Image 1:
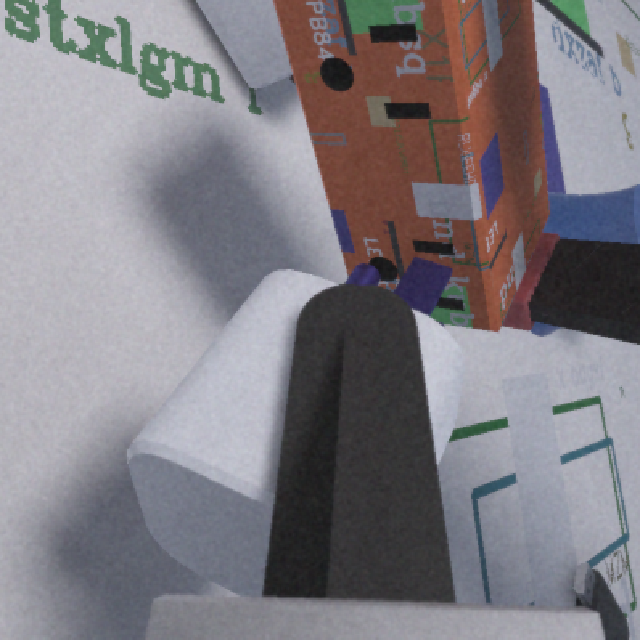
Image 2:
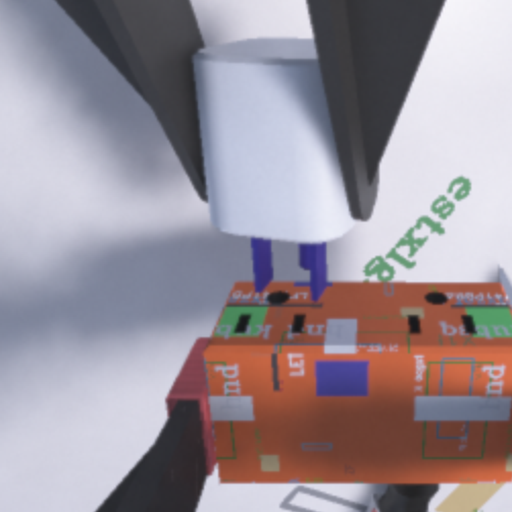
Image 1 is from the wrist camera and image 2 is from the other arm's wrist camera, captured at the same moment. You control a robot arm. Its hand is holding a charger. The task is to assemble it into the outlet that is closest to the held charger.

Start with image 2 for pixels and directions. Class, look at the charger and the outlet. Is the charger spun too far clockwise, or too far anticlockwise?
clockwise

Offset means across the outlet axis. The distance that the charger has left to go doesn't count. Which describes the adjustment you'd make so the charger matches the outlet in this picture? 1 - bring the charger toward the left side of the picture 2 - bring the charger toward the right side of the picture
1

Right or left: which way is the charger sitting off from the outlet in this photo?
right

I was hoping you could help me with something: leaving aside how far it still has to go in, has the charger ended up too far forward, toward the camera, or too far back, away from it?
forward

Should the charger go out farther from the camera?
Yes

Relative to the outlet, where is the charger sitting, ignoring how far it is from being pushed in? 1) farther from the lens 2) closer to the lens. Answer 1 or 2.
2
